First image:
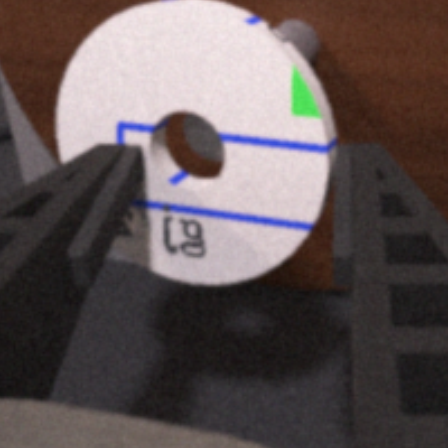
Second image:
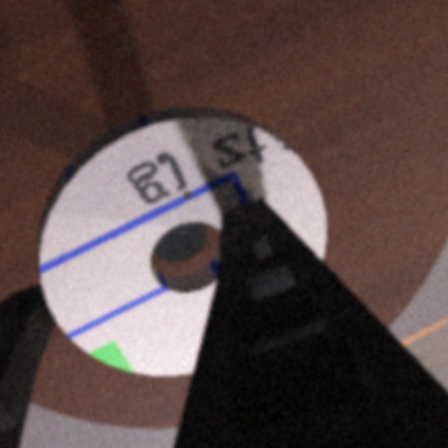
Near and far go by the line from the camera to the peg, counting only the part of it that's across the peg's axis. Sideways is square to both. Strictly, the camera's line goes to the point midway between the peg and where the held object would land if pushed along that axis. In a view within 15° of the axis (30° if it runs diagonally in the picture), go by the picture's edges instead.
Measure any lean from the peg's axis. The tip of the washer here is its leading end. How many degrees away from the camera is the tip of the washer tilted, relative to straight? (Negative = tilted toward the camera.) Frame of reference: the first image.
7°

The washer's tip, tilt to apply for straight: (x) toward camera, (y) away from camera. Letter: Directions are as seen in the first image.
x

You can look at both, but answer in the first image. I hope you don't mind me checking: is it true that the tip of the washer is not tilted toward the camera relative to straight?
Yes

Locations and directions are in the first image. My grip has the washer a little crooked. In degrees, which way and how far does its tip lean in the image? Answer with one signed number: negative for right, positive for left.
-7°

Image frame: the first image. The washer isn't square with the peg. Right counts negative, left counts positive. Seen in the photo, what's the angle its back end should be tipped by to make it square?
-7°

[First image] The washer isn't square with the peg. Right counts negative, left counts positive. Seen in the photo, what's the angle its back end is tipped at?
7°
